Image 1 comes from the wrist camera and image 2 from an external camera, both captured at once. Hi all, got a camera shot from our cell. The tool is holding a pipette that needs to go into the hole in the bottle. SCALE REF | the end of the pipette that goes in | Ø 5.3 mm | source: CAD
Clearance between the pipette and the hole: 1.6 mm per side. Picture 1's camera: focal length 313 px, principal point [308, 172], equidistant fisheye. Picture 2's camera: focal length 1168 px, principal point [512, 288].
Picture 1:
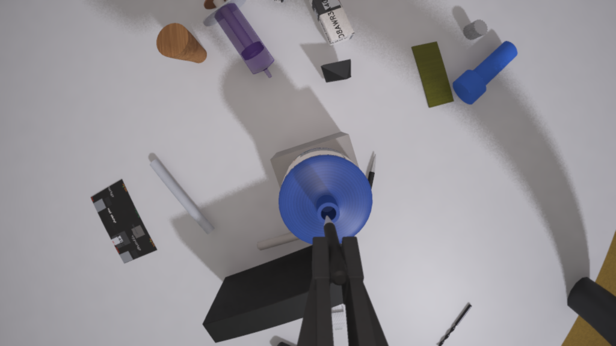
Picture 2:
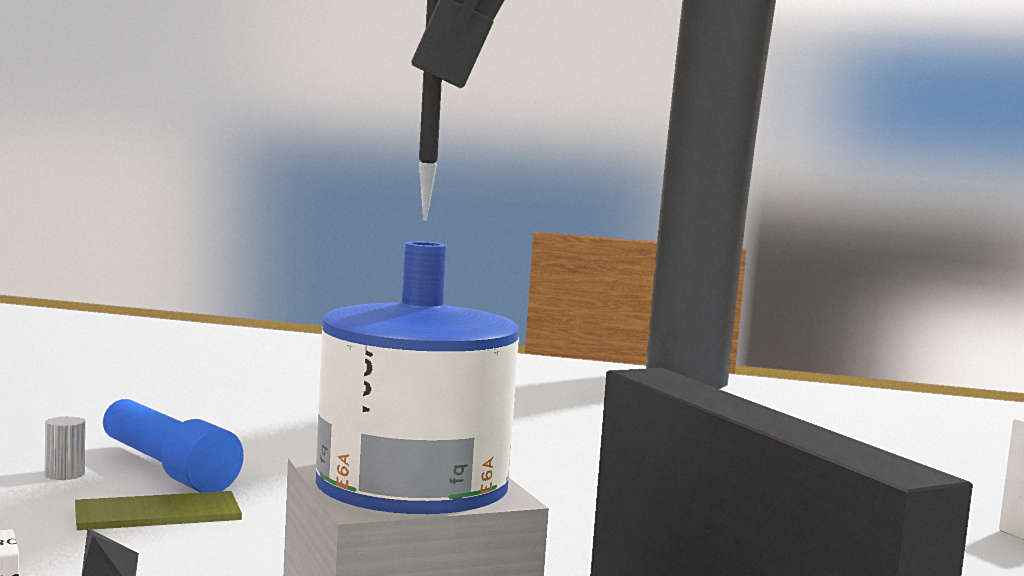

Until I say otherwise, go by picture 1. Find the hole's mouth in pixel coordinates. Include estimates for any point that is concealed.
[328, 213]
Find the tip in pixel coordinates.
[327, 216]
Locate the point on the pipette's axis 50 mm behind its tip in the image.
[335, 256]
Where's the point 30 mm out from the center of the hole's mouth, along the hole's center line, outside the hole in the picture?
[333, 233]
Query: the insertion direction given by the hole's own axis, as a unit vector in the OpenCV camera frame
[-0.01, -0.17, 0.99]
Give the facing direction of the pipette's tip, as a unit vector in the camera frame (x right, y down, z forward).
[-0.01, -0.17, 0.99]
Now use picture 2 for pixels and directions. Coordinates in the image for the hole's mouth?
[425, 243]
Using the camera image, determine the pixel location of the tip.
[425, 220]
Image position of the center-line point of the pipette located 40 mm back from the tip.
[432, 83]
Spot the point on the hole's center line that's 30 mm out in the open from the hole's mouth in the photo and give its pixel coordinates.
[431, 142]
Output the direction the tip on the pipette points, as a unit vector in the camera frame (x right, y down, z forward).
[-0.06, 0.99, 0.14]
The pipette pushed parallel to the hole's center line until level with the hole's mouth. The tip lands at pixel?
[423, 244]
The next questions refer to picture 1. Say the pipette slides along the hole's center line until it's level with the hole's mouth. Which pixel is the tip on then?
[326, 212]
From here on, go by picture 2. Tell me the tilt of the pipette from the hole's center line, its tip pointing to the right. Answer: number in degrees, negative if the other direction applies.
0
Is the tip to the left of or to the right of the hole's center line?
Left
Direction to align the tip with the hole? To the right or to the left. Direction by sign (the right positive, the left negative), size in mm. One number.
0.6
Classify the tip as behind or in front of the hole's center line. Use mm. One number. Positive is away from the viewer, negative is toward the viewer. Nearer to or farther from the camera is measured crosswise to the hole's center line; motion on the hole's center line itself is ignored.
-1.3
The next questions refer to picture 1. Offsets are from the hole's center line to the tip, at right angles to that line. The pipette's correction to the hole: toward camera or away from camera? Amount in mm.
Away from camera, 0.9 mm.
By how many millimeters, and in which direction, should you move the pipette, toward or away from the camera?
0.9 mm away from the camera
